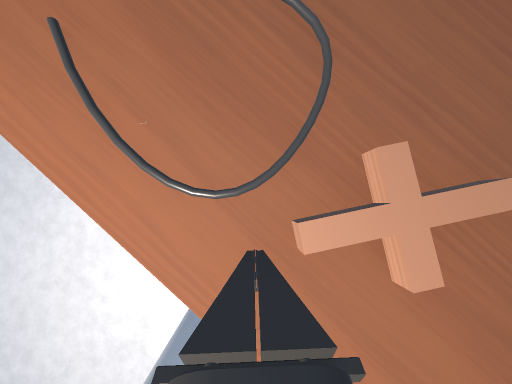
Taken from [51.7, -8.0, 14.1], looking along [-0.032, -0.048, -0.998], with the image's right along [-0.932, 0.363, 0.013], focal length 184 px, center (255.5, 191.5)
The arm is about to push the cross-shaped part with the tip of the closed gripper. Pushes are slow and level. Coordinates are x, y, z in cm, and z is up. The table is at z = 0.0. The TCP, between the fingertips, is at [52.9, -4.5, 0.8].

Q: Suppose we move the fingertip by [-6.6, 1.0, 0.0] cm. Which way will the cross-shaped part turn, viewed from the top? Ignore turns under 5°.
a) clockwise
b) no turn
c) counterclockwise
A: b

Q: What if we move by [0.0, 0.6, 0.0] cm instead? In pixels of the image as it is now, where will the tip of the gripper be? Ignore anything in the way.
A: [258, 263]

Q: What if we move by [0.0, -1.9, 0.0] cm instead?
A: [245, 230]

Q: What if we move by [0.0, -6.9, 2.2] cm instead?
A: [214, 157]
